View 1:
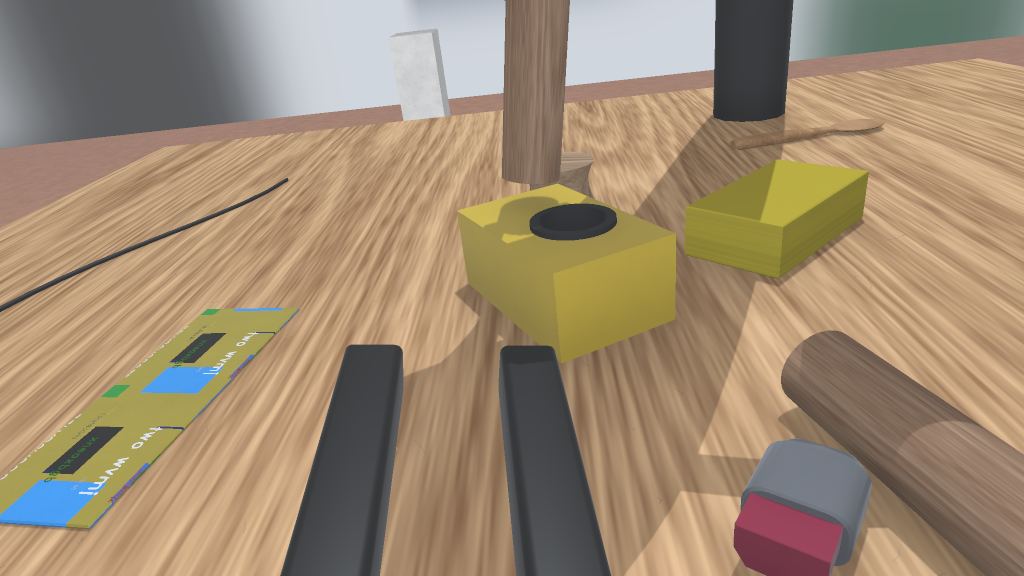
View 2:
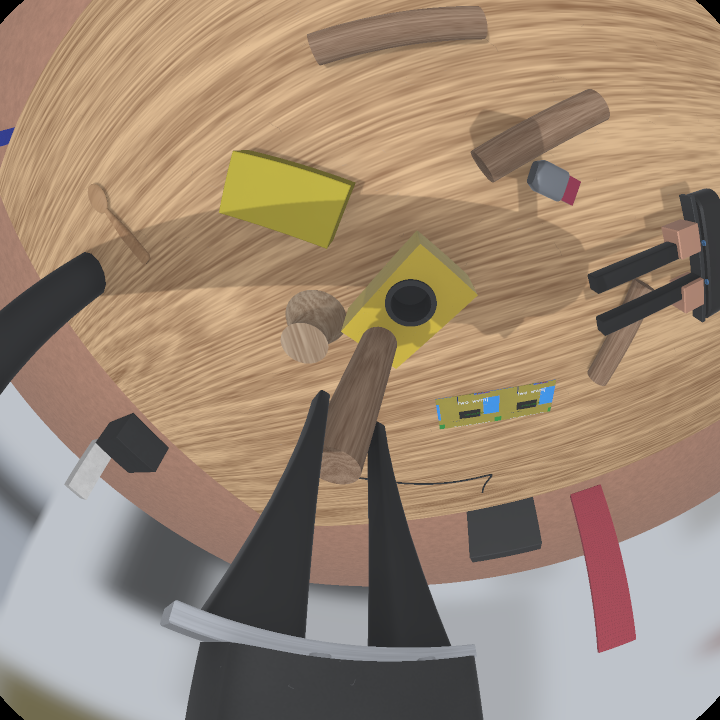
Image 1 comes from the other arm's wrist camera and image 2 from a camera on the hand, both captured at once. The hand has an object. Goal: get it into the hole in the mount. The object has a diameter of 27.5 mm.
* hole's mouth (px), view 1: x=572, y=218
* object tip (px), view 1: x=530, y=177
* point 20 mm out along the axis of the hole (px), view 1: x=569, y=173
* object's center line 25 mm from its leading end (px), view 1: x=532, y=123
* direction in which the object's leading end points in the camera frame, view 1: [-0.03, 0.92, 0.38]
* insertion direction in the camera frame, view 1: [0.11, 0.89, 0.44]
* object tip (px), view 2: x=378, y=343
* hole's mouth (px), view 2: x=410, y=304
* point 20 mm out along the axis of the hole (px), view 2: x=411, y=318
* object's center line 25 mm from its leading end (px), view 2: x=372, y=360
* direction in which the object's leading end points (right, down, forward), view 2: [0.23, -0.52, 0.82]
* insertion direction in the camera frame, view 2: [0.11, -0.61, 0.78]
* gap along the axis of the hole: 10.6 mm
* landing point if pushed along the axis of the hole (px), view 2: x=379, y=335
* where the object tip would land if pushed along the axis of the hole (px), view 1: x=532, y=198
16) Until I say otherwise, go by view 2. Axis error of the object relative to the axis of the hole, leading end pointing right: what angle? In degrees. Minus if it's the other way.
6.7
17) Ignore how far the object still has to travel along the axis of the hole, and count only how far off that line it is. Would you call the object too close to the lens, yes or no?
No
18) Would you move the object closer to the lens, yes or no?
Yes
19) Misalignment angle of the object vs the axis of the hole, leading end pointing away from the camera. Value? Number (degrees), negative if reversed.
5.5
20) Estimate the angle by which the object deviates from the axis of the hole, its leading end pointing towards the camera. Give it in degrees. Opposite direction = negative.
-5.5
